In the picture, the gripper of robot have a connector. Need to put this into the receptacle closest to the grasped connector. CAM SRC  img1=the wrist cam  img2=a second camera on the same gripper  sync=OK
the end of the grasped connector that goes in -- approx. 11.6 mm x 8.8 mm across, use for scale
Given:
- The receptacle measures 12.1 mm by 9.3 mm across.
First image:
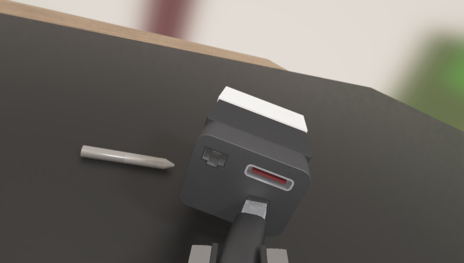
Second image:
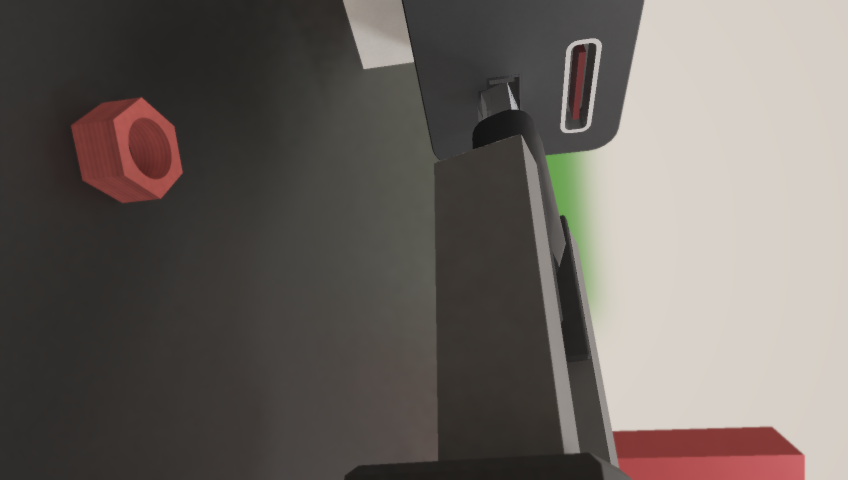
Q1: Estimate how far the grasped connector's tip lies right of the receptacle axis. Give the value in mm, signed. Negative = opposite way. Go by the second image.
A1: -0.9

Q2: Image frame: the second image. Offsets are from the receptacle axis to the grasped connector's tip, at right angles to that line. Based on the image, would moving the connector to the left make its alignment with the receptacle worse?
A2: Yes

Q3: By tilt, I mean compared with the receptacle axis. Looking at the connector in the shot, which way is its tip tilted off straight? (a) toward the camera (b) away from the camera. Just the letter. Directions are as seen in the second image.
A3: b

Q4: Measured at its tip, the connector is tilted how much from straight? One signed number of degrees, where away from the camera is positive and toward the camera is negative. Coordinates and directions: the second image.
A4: +7.3°

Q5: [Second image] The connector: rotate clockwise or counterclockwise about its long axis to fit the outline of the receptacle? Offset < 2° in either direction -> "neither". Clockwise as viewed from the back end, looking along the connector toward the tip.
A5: Clockwise

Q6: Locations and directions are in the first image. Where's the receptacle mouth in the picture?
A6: [256, 202]

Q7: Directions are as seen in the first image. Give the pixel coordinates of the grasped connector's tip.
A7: [256, 206]

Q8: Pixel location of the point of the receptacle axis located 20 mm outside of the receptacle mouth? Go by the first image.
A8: [254, 228]

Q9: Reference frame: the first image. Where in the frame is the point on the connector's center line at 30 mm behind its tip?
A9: [243, 246]

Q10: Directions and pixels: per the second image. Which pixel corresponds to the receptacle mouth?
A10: [505, 99]

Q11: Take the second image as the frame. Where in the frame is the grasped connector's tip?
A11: [502, 106]

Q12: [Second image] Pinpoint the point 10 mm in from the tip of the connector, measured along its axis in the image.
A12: [505, 129]

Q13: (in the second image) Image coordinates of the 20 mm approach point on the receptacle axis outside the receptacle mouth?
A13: [512, 156]

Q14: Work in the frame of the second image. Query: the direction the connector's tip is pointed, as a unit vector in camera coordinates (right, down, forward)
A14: [0.03, -0.72, 0.69]

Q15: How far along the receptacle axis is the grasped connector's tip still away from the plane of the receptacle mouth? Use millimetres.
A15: 2.5 mm

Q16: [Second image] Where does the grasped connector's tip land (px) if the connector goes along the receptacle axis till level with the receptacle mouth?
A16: [501, 99]

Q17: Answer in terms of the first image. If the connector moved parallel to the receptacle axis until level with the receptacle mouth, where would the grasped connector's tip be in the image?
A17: [256, 203]
